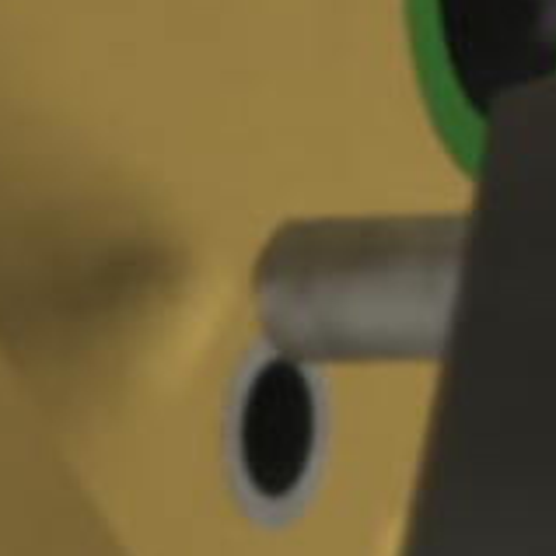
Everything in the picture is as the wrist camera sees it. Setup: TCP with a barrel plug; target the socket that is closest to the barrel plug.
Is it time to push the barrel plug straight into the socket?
Not yet. Tilt the barrel plug's tail end 3° down in the image and 3° towards the camera, pivoting on its tip. Shift the barrel plug 5.3 mm down in the image and 5.3 mm away from the camera. Then guide it straight in.
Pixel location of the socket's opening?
(277, 428)
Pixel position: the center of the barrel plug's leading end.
(275, 291)
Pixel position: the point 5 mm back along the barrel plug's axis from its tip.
(395, 288)
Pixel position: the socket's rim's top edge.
(280, 356)
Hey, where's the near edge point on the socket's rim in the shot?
(239, 428)
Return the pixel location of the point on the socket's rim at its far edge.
(313, 427)
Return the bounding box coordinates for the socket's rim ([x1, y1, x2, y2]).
[239, 357, 313, 499]
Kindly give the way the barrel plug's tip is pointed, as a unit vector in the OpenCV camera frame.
[-0.95, 0.03, 0.32]
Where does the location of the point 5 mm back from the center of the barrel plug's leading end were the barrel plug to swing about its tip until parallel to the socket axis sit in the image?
(392, 295)
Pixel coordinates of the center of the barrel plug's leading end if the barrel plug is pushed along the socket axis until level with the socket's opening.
(211, 289)
